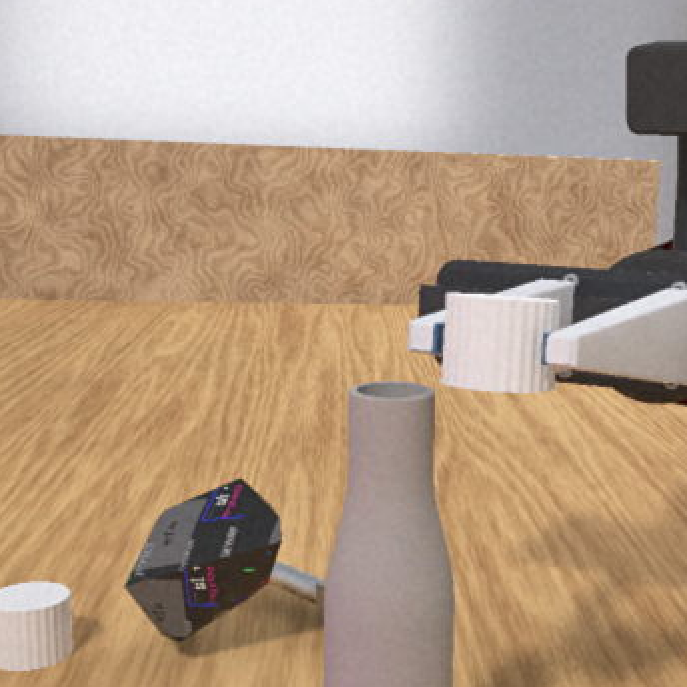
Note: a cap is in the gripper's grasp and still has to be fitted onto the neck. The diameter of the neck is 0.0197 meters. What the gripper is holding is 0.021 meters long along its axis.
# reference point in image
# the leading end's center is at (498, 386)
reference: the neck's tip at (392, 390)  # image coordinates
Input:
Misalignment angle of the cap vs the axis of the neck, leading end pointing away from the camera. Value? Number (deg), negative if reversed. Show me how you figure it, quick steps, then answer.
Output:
If it were straight, the cap would be seen about 78° from end-on
It's seen about 84° from end-on
Its top leans 84 - 78 = 6° away from the camera, so its leading end points towards the camera
=> -6

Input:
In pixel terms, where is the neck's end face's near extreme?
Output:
(390, 399)

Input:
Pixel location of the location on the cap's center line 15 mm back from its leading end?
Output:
(502, 321)

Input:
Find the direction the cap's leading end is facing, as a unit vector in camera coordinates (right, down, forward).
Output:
[-0.07, 0.99, 0.09]

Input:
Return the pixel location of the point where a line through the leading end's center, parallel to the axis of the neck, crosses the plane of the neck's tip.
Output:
(498, 392)
